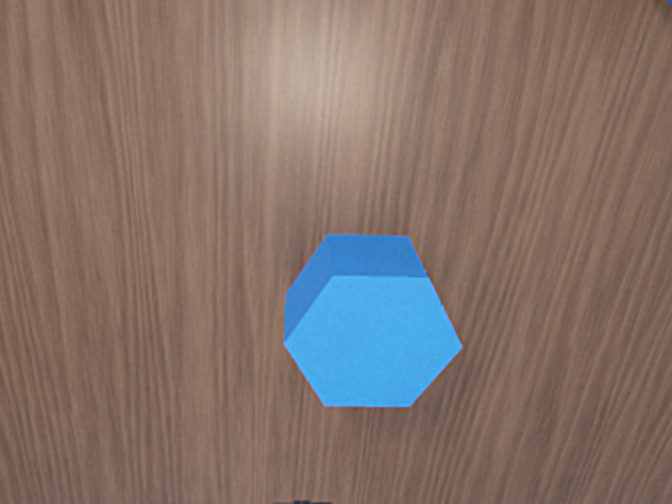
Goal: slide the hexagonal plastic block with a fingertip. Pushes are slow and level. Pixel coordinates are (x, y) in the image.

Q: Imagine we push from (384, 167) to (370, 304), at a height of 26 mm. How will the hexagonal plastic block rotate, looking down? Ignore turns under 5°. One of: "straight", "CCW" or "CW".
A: straight
